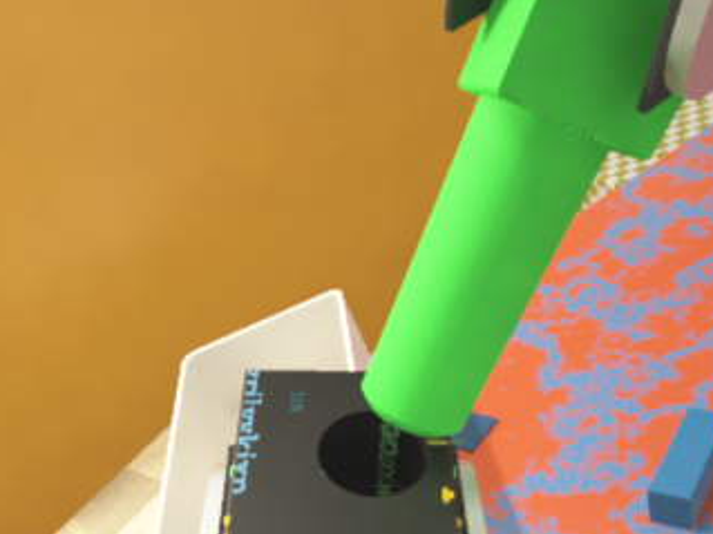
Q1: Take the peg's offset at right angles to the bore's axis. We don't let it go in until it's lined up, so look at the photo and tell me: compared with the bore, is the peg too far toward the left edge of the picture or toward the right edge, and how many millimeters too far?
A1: Toward the right edge, 6 mm
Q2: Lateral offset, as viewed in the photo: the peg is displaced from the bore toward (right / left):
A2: Right
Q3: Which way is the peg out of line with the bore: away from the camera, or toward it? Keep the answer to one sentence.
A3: It is out of line away from the camera.
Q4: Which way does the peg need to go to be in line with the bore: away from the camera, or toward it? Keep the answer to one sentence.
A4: It needs to go toward the camera.
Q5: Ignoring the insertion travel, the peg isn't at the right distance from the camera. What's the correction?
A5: Bring it closer to the camera.
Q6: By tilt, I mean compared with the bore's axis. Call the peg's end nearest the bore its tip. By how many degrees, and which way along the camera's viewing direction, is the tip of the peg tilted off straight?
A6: 23° toward the camera
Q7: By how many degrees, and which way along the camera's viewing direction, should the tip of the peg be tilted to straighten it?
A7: 23° away from the camera
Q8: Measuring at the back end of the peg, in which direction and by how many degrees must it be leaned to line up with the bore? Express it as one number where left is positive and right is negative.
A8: +17°
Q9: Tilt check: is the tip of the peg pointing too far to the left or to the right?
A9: left
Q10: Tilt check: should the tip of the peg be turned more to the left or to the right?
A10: right
